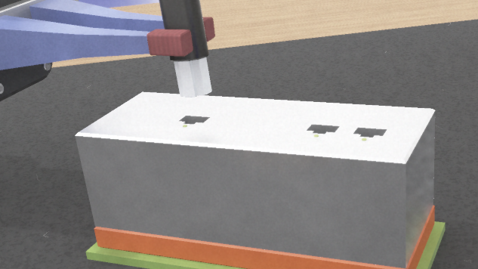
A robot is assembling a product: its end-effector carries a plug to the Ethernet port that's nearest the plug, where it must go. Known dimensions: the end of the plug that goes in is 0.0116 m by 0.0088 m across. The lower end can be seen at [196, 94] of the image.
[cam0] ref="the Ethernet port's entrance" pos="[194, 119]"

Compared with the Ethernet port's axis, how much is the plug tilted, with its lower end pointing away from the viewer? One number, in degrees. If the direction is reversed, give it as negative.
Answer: -7
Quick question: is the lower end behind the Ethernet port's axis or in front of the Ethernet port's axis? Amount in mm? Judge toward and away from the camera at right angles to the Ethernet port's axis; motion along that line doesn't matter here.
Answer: in front, 1 mm
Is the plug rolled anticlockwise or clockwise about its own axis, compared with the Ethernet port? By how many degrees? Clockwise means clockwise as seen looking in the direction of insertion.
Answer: anticlockwise, 1 degree
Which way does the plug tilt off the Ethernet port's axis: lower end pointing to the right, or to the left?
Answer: right
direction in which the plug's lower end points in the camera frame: [0.13, 0.93, 0.35]
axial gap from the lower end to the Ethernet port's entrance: 11 mm
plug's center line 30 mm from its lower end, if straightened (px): [186, 22]
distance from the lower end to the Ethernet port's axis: 2 mm
